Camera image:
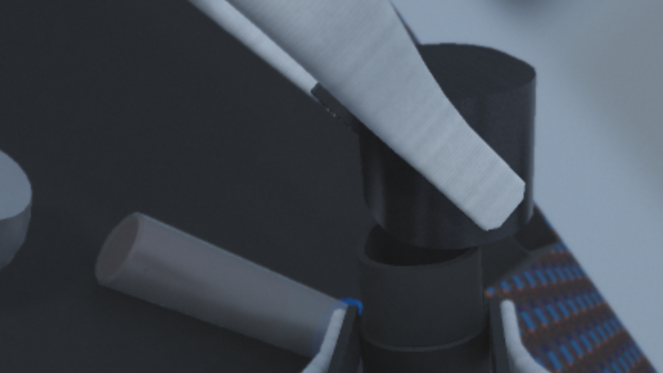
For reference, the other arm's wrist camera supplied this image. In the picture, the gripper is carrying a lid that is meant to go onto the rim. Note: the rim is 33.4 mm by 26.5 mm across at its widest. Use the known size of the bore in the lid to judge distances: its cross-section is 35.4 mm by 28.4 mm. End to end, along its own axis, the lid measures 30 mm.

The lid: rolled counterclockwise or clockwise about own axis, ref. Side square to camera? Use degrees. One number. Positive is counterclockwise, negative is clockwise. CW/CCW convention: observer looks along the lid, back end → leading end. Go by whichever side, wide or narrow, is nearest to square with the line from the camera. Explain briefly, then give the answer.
Across its leading end, its midline runs from [374, 218] to [512, 185]
Square to the camera, that would run from [371, 204] to [521, 198]
So it's rolled about 23° counterclockwise
Answer: 23
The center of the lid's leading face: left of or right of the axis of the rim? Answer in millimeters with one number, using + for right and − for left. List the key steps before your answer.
Leading end at [446, 201], rim at [419, 237]
Gap along the axis ≈ 8.0 mm
Pushed straight on, it lands at [448, 235]
Its miss has a component of 29.5 px right
Scale that way ≈ 4.53 px/mm
Offset = 29.5 / 4.53 = 6.5 mm
Answer: 6.5
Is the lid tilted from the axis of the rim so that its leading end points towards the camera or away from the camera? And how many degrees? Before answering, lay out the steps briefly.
If it were straight, the lid would be seen about 71° from end-on
It's seen about 62° from end-on
Its back end leans 71 - 62 = 9° towards the camera, so its leading end points away from the camera
Answer: away, 9°
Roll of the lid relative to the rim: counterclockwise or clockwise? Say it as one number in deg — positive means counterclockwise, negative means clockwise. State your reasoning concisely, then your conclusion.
Across its leading end, its midline runs from [374, 218] to [512, 185]
Matched to the rim, that would run from [371, 203] to [521, 199]
So it's rolled about 24° counterclockwise
Answer: 24
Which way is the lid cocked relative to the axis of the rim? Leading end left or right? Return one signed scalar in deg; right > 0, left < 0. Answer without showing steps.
-1
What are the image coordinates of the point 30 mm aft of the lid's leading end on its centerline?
[441, 68]
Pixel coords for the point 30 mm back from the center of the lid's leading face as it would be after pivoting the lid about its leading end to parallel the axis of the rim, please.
[438, 63]
